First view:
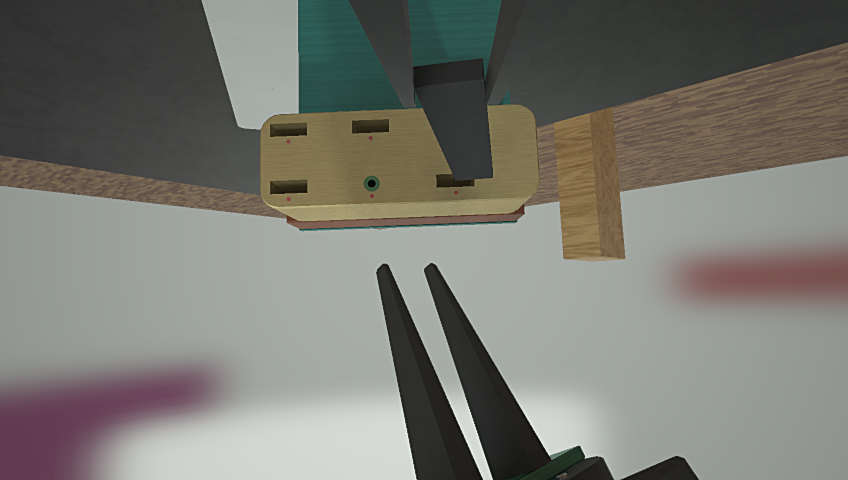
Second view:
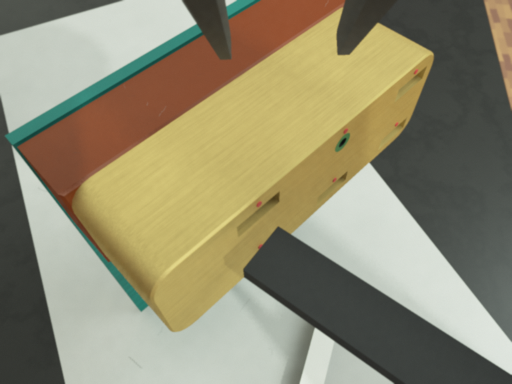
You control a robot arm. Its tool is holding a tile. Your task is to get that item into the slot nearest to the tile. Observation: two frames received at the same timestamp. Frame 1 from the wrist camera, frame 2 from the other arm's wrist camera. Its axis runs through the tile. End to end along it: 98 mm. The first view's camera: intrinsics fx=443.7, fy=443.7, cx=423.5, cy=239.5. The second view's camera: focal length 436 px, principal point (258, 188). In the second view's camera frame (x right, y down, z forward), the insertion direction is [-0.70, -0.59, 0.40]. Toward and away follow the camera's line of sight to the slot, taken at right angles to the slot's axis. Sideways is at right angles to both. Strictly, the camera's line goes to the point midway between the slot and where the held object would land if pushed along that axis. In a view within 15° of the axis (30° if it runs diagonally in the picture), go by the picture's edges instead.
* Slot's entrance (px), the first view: (455, 180)
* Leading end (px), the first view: (474, 173)
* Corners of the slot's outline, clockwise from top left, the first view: (436, 174), (473, 172), (474, 186), (436, 187)
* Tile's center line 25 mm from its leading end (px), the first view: (470, 158)
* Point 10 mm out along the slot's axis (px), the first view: (456, 174)
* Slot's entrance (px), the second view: (259, 214)
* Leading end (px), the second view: (260, 251)
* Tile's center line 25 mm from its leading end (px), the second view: (334, 300)
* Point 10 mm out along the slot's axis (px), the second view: (282, 234)
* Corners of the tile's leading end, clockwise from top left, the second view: (277, 225), (277, 234), (243, 276), (242, 269)
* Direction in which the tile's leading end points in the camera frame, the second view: [-0.80, -0.49, 0.34]
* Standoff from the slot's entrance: 0.009 m
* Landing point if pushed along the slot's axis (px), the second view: (239, 231)
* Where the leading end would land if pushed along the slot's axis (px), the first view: (472, 178)

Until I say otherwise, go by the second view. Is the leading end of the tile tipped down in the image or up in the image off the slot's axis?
Down

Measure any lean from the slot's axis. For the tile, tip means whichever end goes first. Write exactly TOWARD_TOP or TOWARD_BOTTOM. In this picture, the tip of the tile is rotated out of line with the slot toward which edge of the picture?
TOWARD_BOTTOM

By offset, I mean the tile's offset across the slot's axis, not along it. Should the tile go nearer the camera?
No

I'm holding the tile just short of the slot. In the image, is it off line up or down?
down

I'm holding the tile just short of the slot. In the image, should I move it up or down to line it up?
up

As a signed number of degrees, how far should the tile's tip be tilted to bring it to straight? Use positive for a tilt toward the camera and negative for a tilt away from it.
-3°

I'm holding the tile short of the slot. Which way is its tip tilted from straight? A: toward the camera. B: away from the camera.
A

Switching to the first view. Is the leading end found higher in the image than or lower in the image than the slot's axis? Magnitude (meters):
0.001 m higher
